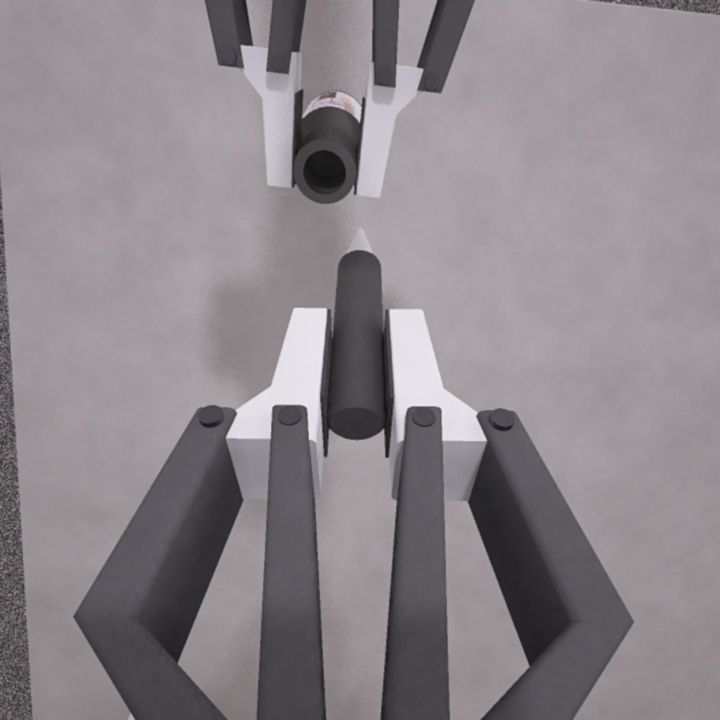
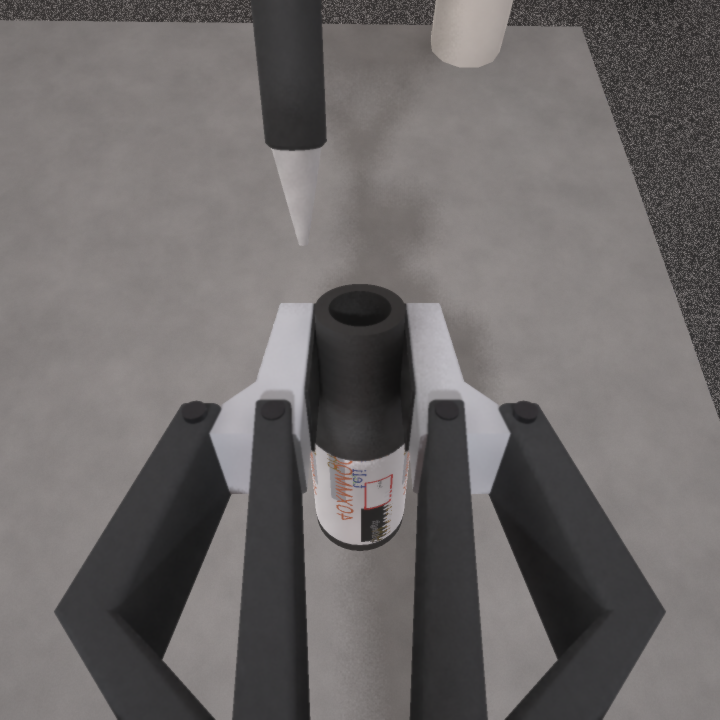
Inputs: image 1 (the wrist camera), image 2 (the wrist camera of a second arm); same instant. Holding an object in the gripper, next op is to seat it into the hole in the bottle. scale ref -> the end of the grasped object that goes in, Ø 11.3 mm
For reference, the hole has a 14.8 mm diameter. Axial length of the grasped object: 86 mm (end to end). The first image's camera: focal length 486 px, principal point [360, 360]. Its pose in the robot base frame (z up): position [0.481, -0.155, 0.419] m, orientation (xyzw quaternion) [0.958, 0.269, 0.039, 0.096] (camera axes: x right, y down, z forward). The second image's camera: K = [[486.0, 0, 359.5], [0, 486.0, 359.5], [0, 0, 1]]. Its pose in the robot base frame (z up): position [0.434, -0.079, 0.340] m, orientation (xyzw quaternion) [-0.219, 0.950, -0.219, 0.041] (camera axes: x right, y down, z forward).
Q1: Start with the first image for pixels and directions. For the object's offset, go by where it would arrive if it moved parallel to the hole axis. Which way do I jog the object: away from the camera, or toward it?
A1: toward

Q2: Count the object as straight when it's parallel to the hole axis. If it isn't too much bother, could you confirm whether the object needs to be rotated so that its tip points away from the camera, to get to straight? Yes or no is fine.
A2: Yes

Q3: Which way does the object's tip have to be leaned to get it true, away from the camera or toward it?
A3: Away
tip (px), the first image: [360, 231]
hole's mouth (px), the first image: [324, 172]
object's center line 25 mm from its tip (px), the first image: [359, 271]
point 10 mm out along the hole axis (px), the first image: [322, 181]
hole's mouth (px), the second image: [360, 307]
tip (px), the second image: [303, 244]
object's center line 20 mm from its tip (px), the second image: [297, 158]
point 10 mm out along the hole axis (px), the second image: [360, 270]
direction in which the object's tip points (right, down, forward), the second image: [0.01, 0.85, 0.53]
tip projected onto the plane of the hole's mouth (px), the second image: [305, 272]
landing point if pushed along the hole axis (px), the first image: [360, 223]

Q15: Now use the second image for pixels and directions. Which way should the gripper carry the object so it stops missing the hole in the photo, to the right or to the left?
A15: It should carry it to the right.

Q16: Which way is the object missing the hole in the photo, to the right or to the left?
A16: It's missing it to the left.
